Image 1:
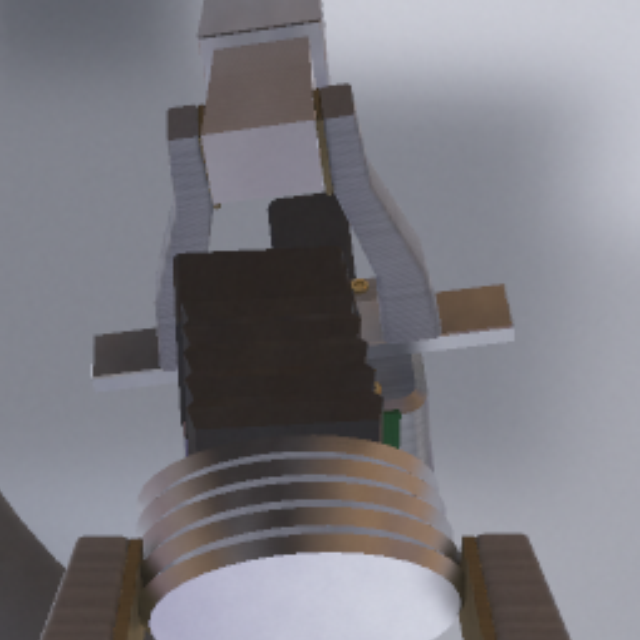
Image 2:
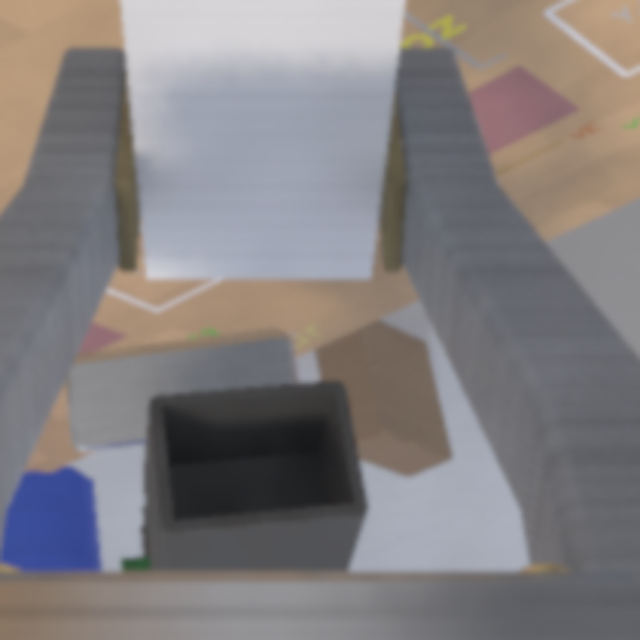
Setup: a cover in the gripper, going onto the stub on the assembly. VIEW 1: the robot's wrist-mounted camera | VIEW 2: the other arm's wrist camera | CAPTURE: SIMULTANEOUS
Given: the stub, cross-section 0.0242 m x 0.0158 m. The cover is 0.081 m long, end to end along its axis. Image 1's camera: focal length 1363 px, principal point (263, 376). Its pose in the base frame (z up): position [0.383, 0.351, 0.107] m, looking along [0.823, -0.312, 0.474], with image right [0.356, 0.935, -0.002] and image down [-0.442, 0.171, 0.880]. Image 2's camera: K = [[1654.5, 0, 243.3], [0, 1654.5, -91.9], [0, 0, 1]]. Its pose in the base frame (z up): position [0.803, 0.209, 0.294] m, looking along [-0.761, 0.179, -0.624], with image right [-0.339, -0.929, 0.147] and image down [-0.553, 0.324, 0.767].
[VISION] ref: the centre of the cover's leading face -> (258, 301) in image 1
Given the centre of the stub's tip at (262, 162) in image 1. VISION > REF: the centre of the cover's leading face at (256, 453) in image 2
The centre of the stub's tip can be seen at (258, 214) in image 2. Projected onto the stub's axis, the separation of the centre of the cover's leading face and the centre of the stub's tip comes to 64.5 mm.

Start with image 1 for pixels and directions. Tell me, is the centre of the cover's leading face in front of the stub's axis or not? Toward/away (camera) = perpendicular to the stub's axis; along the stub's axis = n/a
no

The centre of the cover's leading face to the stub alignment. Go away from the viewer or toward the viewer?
toward

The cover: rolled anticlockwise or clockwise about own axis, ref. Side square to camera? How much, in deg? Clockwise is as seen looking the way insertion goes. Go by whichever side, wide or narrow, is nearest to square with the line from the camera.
clockwise, 7°

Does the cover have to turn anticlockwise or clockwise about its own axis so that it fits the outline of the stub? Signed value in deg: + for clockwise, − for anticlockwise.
-7

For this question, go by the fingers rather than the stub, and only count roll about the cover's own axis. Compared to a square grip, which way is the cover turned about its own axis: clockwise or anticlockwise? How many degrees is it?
0°

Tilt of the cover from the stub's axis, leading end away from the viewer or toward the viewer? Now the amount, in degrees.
toward, 2°

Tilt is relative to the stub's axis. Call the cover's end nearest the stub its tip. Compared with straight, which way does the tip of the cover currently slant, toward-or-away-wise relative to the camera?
Toward the camera
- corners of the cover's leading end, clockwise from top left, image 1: (172, 252), (342, 244), (340, 348), (178, 356)
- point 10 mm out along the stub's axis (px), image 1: (262, 180)
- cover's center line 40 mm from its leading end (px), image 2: (235, 566)
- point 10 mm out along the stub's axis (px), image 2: (257, 257)
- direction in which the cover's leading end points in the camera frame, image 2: [0.08, -0.68, -0.73]
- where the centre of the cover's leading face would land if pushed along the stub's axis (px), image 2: (260, 222)
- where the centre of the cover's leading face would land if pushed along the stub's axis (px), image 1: (262, 167)

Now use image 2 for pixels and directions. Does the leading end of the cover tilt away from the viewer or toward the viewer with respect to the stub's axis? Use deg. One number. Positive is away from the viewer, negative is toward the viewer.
+3

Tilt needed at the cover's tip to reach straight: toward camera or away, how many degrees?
Toward, 3°
